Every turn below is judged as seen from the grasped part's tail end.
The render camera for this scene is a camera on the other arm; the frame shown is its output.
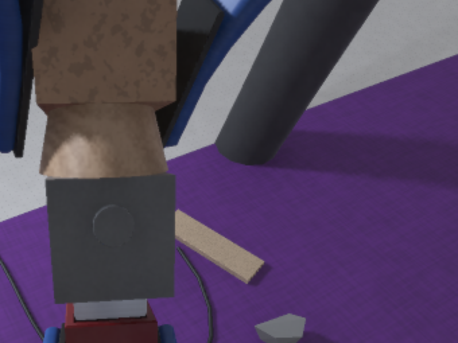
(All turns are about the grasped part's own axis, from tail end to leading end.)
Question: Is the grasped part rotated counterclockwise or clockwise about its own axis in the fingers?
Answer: clockwise
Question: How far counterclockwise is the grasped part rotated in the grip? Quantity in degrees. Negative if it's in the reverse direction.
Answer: -23
